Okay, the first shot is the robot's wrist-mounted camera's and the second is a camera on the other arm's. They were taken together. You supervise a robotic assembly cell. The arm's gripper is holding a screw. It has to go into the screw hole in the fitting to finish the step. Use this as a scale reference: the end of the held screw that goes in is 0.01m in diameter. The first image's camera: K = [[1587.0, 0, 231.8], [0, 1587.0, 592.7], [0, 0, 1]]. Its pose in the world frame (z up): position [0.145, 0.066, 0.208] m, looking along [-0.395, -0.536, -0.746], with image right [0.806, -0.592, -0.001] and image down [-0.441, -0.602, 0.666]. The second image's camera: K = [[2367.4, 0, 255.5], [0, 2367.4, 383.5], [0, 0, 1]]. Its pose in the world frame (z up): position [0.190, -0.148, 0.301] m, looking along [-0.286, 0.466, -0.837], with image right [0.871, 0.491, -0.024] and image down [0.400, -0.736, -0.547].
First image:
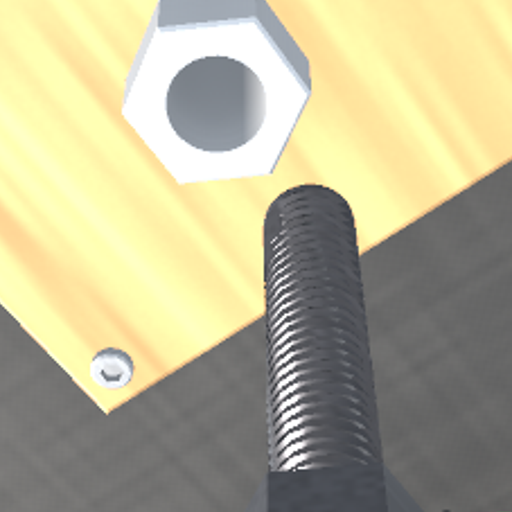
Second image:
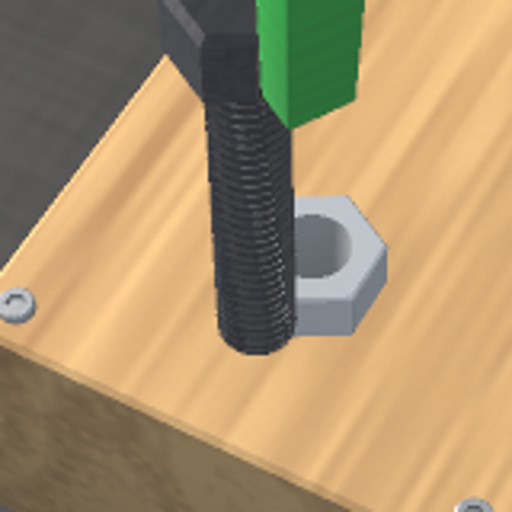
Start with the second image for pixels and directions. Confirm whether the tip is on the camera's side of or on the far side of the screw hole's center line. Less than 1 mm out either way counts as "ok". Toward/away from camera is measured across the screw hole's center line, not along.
camera's side

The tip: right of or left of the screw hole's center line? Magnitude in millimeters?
left, 7.3 mm
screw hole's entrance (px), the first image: [216, 105]
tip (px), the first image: [308, 224]
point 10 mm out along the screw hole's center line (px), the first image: [215, 150]
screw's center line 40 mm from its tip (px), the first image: [324, 451]
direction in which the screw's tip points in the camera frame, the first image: [0.00, -0.67, 0.75]
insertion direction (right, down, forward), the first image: [0.00, -0.67, 0.75]
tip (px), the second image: [257, 325]
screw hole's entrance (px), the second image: [312, 246]
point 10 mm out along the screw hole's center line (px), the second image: [312, 199]
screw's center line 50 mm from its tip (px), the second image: [246, 60]
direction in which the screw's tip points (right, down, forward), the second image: [0.02, 0.55, 0.84]
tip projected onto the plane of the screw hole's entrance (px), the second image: [257, 336]
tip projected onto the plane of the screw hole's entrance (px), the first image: [308, 213]
